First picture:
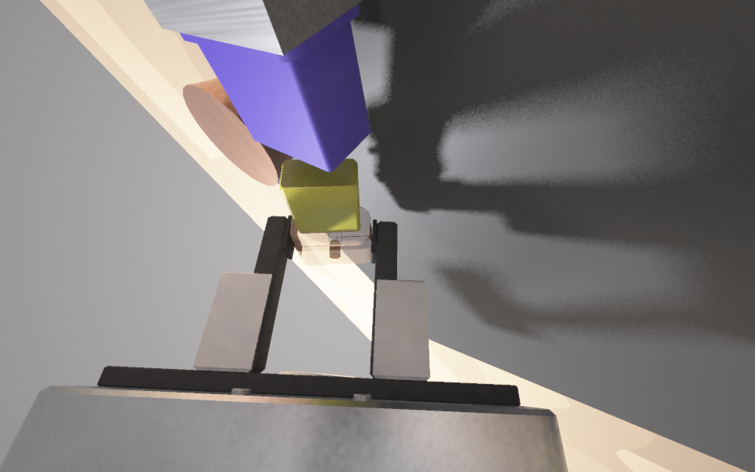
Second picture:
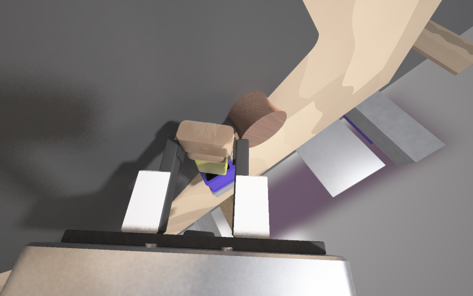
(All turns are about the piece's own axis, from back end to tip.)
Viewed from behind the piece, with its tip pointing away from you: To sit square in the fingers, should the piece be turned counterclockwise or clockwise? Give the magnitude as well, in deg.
counterclockwise, 6 deg
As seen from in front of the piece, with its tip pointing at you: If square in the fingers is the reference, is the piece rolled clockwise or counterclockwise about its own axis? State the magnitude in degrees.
counterclockwise, 6 deg
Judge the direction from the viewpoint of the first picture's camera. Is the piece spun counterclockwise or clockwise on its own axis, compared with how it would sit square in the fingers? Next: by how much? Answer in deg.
counterclockwise, 6 deg
